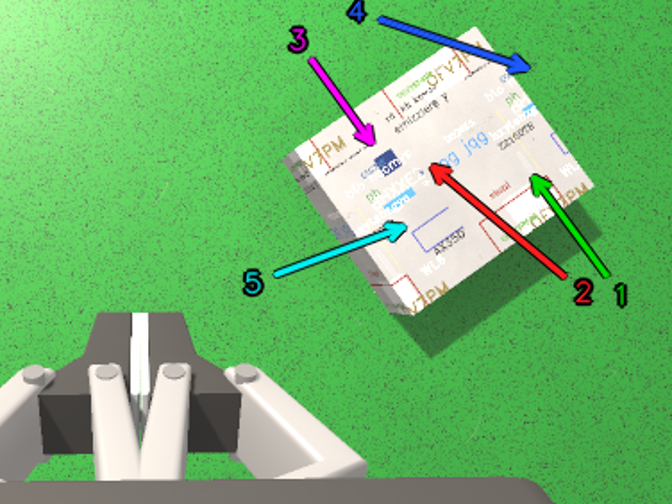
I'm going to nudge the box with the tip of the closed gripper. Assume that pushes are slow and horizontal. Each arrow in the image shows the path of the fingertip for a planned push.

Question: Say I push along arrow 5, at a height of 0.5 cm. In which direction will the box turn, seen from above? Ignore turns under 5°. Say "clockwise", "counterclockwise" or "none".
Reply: counterclockwise
